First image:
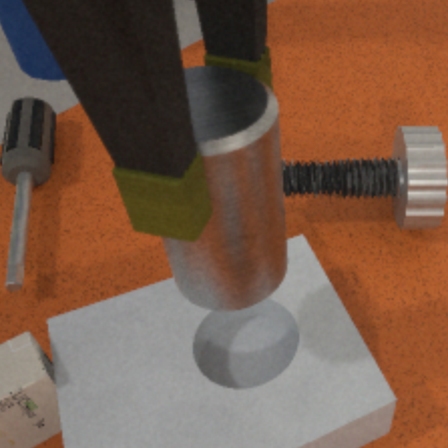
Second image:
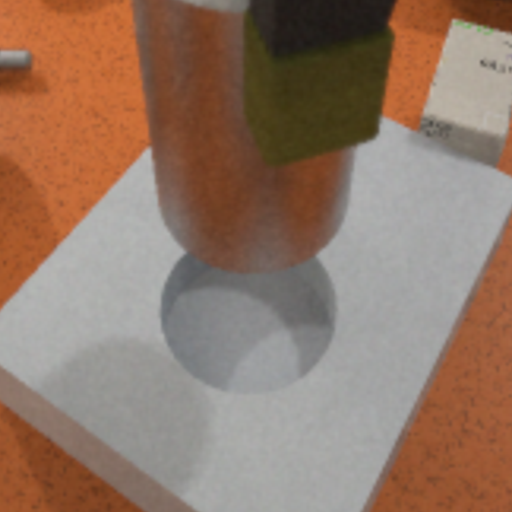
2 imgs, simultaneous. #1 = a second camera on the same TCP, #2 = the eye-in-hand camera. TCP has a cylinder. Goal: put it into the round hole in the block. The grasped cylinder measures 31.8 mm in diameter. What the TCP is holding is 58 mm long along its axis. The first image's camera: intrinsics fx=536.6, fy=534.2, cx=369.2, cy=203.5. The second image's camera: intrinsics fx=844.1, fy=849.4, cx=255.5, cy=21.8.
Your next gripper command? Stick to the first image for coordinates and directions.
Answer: It's lined up and straight, so slide it straight in.
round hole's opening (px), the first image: (246, 339)
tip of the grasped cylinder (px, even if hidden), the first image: (232, 268)
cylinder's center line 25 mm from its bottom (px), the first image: (221, 209)
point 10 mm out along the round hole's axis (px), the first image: (243, 323)
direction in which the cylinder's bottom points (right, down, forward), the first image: [-0.07, 0.70, 0.71]
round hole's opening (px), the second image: (248, 304)
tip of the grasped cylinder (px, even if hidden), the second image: (253, 193)
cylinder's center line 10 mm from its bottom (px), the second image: (253, 157)
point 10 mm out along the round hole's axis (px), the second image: (248, 278)
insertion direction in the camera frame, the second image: [-0.01, 0.72, 0.70]
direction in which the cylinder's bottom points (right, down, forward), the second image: [0.00, 0.72, 0.69]
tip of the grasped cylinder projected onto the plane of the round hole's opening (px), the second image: (252, 306)
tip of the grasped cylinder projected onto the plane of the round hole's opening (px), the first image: (245, 337)
